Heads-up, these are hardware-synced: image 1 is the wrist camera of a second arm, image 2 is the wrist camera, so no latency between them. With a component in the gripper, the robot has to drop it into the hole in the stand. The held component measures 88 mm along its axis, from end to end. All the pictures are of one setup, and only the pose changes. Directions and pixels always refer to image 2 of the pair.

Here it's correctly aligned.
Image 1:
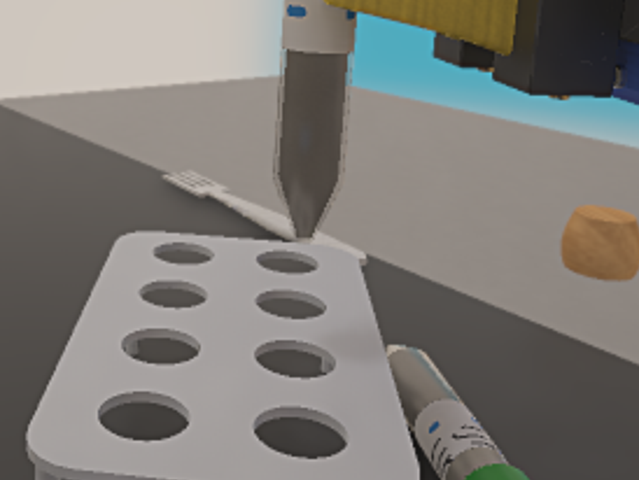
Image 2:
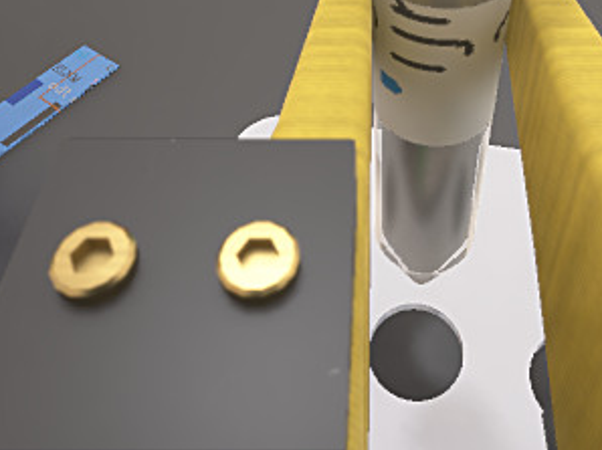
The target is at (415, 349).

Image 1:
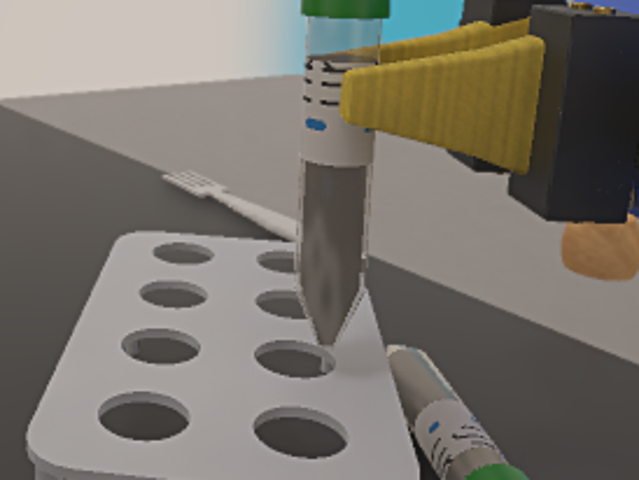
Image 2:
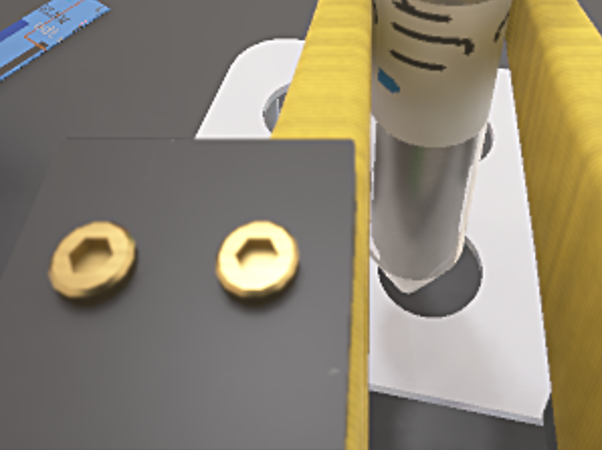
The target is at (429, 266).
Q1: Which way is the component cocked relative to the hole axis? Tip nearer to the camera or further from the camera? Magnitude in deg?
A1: nearer, 1°
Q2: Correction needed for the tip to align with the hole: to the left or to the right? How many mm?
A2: right, 4 mm
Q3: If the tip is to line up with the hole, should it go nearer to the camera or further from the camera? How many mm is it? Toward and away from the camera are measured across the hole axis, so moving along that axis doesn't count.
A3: further, 6 mm
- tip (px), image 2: (407, 282)
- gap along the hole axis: 5 mm

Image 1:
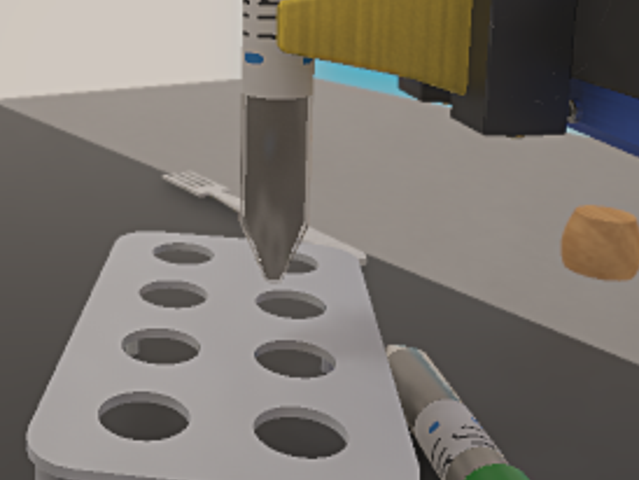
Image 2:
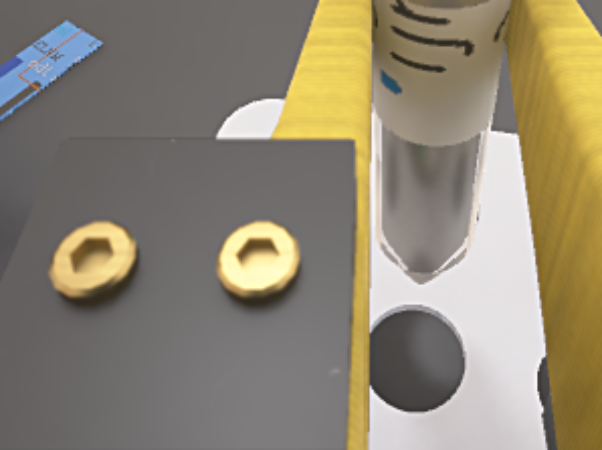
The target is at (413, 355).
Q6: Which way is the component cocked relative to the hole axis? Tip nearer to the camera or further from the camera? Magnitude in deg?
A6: nearer, 2°
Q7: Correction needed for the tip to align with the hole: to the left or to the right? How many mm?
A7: 0 mm
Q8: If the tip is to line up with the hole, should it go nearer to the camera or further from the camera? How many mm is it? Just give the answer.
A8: nearer, 6 mm
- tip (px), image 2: (420, 273)
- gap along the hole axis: 19 mm

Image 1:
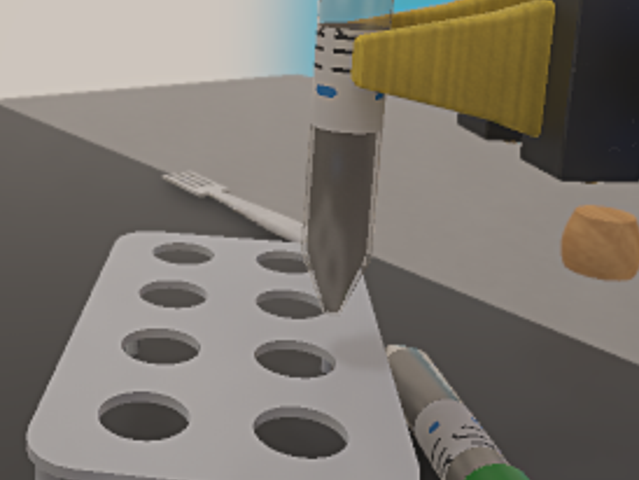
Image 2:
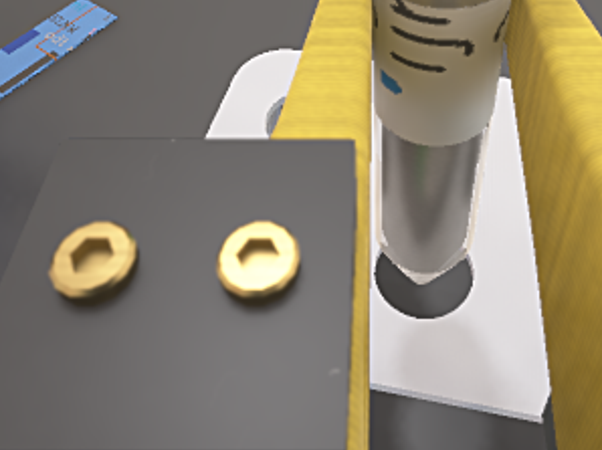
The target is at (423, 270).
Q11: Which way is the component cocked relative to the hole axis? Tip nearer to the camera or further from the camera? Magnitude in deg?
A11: 0°
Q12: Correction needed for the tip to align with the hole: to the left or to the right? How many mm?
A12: 0 mm
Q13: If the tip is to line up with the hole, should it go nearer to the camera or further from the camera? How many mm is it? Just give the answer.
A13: further, 7 mm
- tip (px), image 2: (420, 273)
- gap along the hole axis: 12 mm

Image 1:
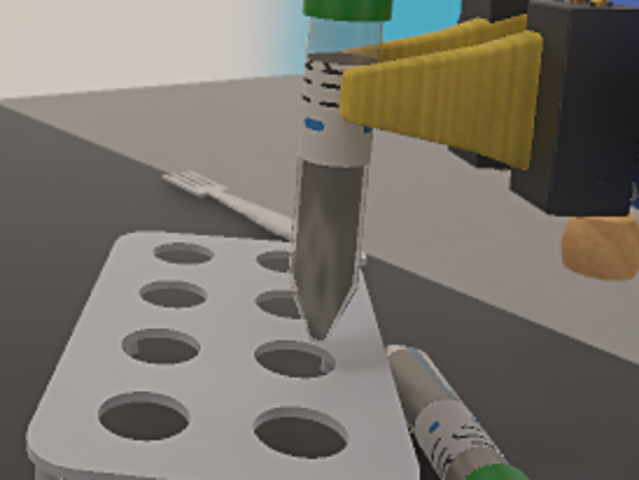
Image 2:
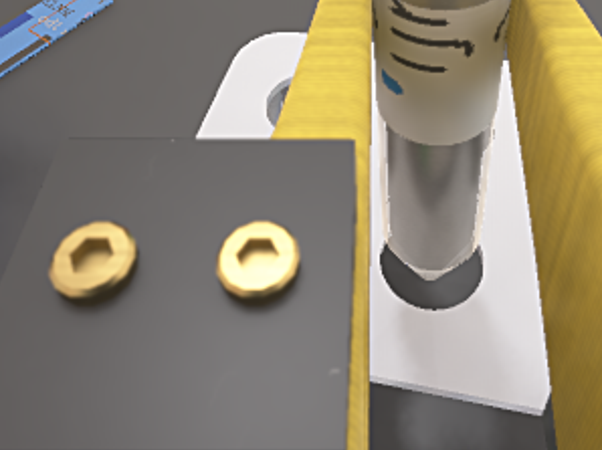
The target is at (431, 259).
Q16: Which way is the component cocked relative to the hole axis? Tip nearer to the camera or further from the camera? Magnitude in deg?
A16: 0°
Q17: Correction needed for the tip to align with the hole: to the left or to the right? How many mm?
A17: 0 mm
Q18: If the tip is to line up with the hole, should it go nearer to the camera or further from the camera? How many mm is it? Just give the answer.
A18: further, 5 mm
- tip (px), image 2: (429, 269)
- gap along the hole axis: 5 mm

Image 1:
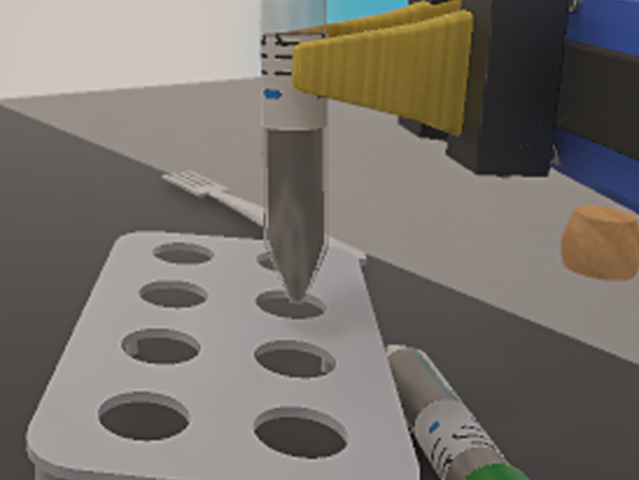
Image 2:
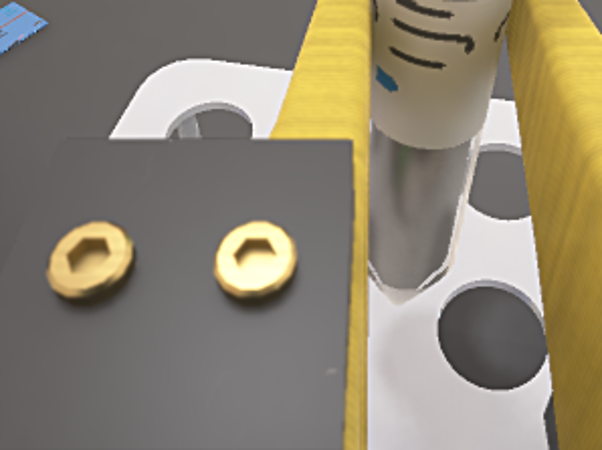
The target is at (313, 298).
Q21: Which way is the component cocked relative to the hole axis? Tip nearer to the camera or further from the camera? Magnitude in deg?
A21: nearer, 4°
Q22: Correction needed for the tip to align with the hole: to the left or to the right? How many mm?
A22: left, 14 mm
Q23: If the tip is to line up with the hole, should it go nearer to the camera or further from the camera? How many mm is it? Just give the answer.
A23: further, 4 mm
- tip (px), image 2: (397, 294)
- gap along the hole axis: 8 mm
